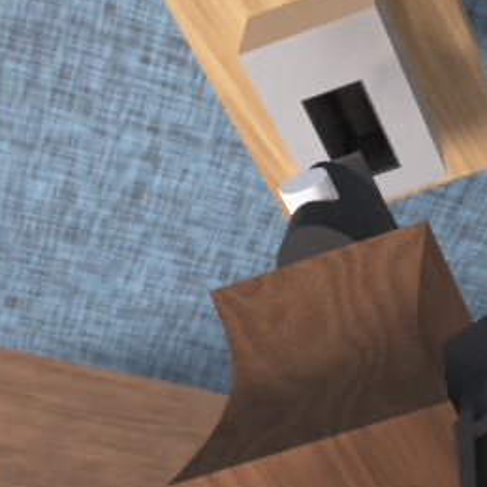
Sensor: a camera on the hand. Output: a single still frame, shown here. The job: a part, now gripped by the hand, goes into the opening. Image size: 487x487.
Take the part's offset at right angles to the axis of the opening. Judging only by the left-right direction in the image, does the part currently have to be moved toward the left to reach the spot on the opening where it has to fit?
Yes

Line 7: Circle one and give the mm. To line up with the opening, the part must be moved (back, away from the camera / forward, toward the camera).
Back, away from the camera, 6 mm

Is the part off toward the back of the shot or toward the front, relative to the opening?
Toward the front

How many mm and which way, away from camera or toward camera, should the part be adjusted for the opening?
6 mm away from the camera.
